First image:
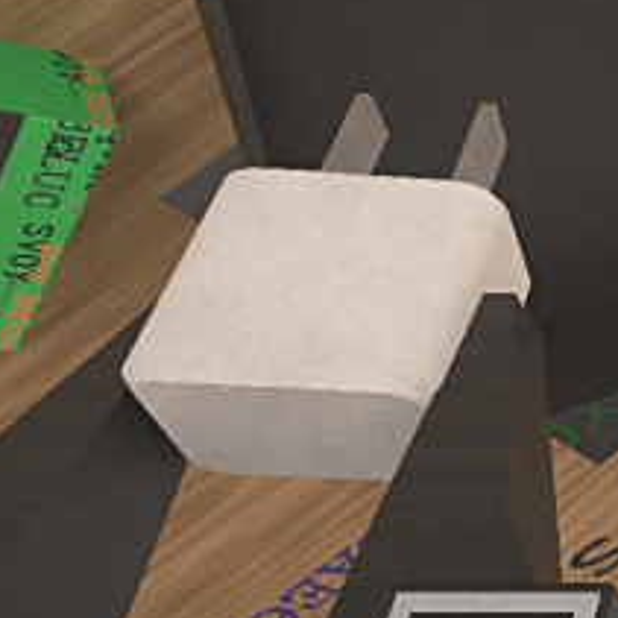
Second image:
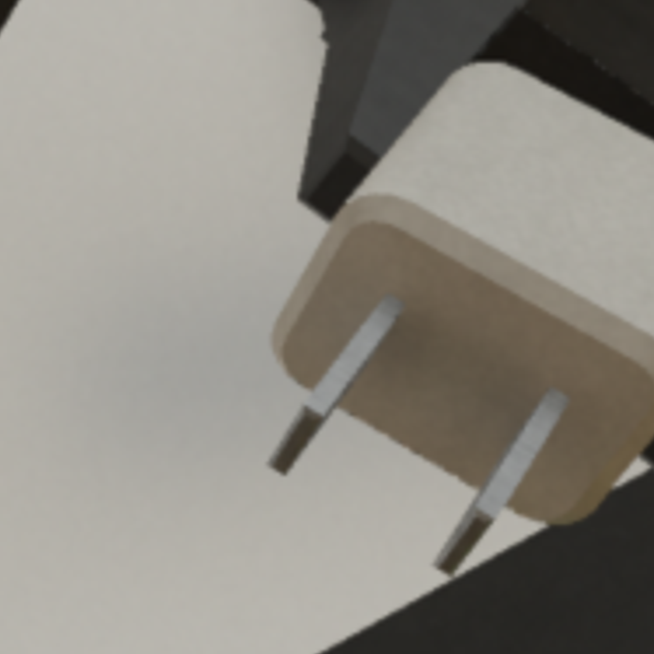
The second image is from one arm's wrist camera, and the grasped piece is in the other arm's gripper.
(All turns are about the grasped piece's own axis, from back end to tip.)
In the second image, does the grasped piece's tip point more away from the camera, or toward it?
toward
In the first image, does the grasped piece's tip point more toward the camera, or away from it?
away
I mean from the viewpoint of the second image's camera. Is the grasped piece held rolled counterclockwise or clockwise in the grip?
counterclockwise
